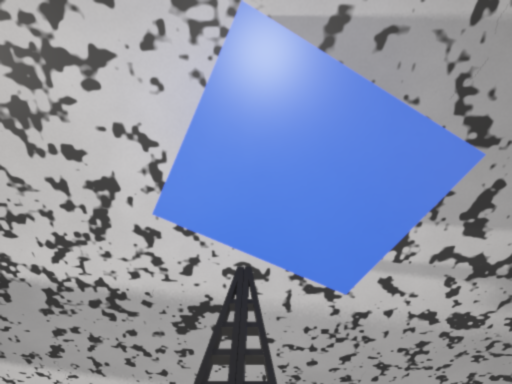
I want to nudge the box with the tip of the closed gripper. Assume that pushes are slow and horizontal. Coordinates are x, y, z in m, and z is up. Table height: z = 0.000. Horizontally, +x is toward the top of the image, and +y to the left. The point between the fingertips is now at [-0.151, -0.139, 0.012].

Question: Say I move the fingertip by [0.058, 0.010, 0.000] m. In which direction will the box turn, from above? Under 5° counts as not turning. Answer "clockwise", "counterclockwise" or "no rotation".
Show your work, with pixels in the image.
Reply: The push goes from [244, 269] to [214, 153].
In the image, it goes mostly up.
The center of mass is at [297, 153]. Projected to the push's height, it's at [294, 142].
The push's line passes left of the center of mass.
Pushing up, left of the center of mass, turns it clockwise.
Answer: clockwise
